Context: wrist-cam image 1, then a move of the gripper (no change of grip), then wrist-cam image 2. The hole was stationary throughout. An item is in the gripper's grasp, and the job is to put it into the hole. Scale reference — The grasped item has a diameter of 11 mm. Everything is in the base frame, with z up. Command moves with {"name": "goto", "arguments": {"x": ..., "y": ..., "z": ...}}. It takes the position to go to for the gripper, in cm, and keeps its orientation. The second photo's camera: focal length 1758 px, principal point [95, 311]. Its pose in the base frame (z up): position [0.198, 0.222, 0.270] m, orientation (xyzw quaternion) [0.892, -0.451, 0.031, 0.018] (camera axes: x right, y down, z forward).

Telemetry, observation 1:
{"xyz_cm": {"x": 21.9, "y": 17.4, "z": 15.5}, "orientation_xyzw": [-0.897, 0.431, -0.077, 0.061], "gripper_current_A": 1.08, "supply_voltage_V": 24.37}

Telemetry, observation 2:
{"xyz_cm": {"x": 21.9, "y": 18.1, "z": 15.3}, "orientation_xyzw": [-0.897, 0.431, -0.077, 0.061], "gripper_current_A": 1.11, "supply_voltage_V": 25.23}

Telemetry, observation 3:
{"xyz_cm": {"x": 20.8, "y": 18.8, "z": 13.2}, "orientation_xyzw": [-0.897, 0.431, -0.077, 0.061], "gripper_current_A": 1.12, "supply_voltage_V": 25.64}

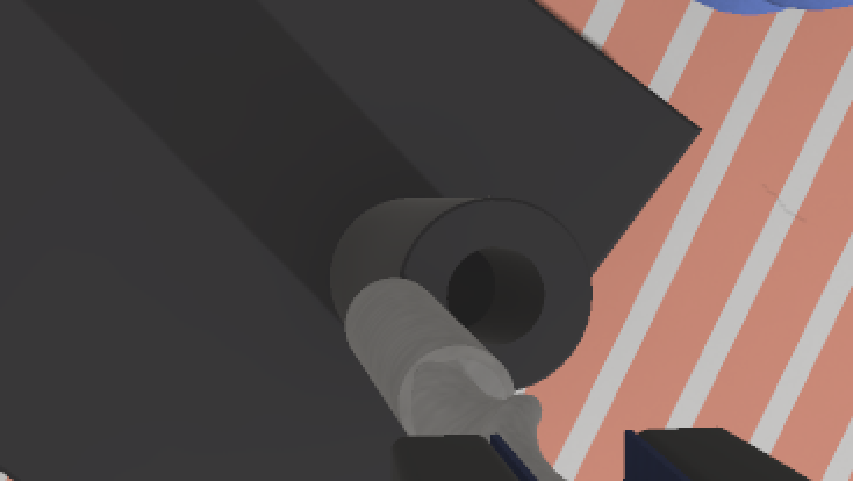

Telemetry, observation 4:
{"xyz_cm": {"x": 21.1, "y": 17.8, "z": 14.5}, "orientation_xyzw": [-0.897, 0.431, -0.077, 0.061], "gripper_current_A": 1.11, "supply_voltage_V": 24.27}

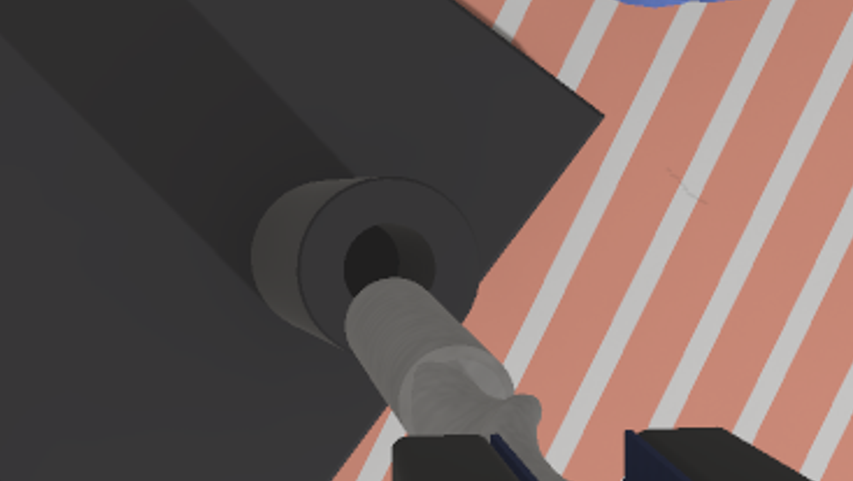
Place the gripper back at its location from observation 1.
{"name": "goto", "arguments": {"x": 21.9, "y": 17.4, "z": 15.5}}

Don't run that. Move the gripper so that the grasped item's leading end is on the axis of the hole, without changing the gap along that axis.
{"name": "goto", "arguments": {"x": 21.7, "y": 17.9, "z": 14.5}}
